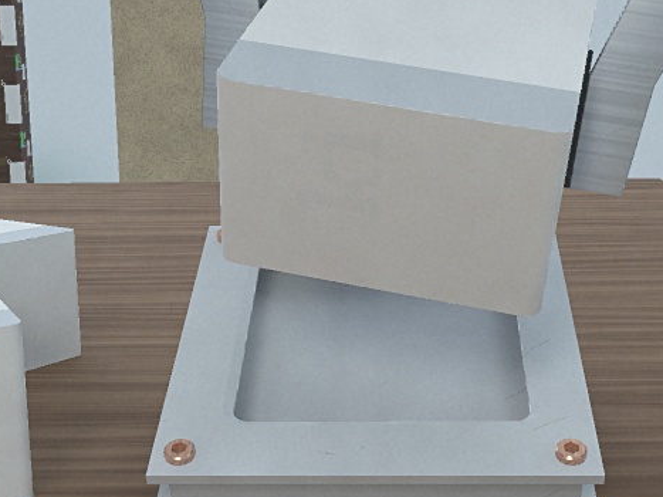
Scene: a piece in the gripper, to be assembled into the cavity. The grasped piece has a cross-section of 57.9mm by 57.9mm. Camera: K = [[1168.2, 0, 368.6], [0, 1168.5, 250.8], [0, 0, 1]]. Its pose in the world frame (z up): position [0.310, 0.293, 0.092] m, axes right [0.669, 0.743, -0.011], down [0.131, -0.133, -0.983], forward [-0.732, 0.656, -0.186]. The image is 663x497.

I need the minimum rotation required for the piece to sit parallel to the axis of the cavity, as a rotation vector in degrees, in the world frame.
[1, -5, -2]
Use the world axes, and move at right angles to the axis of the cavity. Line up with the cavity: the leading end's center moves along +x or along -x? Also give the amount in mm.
-x, 8 mm
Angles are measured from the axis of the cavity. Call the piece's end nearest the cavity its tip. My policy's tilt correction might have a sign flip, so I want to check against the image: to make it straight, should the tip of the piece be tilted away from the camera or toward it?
The tip should be tilted toward the camera.
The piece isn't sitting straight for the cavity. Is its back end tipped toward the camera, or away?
Toward
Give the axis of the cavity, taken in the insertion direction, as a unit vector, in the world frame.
[-0.28, 0.27, -0.92]
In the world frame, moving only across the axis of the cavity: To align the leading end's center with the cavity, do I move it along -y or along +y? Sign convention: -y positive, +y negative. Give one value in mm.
0
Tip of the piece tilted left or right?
Left
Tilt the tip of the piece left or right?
Right
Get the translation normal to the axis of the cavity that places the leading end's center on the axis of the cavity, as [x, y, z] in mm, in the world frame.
[-7.6, -0.4, 2.2]
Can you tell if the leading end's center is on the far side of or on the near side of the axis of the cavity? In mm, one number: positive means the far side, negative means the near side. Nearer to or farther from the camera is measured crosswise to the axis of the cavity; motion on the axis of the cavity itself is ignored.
-6
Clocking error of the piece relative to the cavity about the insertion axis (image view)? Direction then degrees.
CW 12 deg
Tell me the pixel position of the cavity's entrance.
(382, 325)
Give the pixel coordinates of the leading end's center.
(407, 200)
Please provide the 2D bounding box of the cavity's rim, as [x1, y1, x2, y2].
[230, 249, 532, 417]
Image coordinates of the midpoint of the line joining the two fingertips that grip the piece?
(410, 157)
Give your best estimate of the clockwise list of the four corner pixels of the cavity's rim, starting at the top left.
(260, 251), (508, 249), (532, 416), (230, 417)
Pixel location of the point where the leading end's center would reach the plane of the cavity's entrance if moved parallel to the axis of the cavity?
(408, 342)
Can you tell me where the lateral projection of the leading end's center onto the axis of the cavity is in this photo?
(380, 185)
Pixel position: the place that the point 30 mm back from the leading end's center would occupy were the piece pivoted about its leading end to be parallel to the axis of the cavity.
(407, 57)
